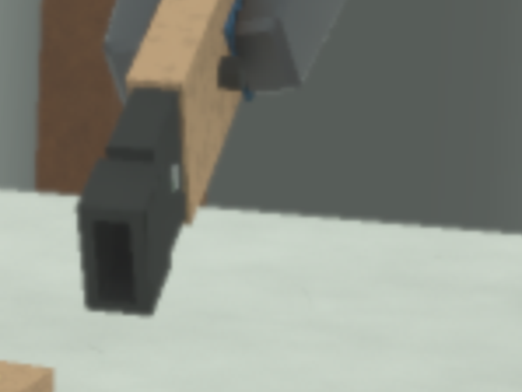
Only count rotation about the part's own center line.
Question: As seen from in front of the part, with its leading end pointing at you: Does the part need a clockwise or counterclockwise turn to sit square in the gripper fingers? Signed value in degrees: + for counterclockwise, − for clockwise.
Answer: 14
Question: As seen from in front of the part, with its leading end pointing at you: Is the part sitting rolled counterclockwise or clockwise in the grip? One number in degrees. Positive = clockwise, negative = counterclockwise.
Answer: 14
